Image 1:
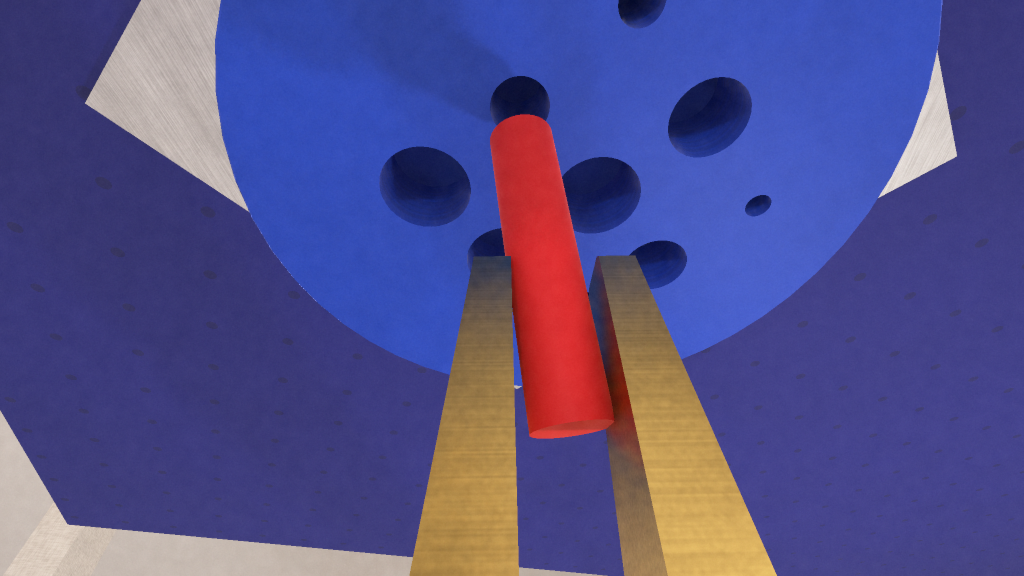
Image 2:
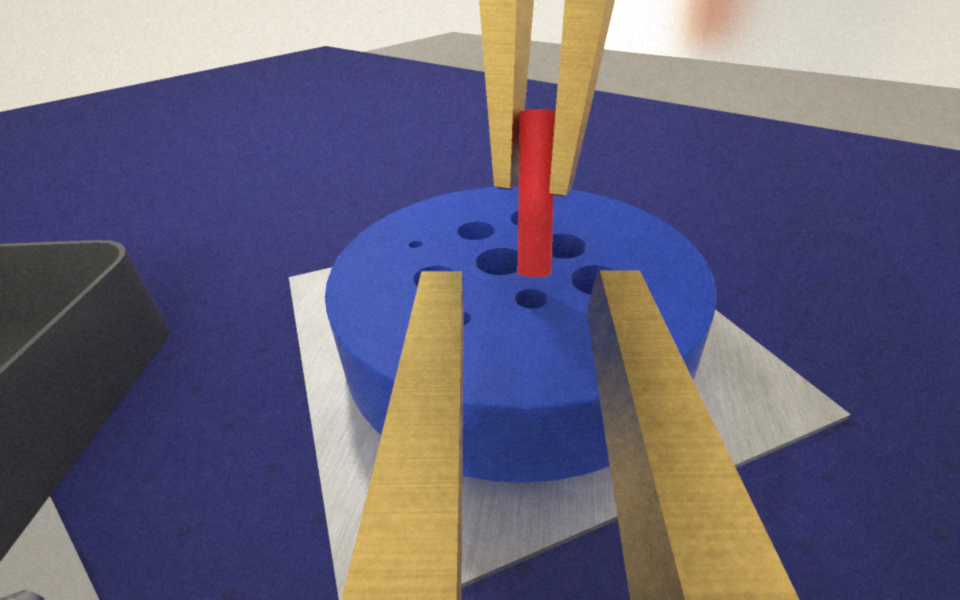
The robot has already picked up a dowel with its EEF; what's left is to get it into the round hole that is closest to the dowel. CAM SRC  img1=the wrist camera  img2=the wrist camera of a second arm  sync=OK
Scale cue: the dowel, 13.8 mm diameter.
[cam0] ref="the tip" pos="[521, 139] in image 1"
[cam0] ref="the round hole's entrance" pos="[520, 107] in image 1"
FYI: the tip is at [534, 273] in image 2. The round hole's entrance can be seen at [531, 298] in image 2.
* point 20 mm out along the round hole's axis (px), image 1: [524, 145]
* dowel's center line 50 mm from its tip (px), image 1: [559, 355]
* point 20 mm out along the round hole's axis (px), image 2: [532, 257]
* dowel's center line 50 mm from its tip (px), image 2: [537, 145]
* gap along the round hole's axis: 11.0 mm
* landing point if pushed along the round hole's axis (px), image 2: [533, 294]
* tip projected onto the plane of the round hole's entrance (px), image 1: [518, 119]

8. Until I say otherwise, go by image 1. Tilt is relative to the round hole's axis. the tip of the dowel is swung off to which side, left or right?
left

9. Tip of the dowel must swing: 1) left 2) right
2

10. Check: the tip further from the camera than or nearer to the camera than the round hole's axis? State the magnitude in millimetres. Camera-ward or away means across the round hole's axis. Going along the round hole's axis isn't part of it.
further, 2.7 mm

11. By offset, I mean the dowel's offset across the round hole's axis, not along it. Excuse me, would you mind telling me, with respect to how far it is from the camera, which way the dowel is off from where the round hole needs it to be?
Too far from the camera

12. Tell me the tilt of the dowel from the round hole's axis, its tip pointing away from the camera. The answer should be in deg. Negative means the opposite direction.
-20.7

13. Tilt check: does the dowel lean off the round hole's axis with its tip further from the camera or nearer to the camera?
nearer
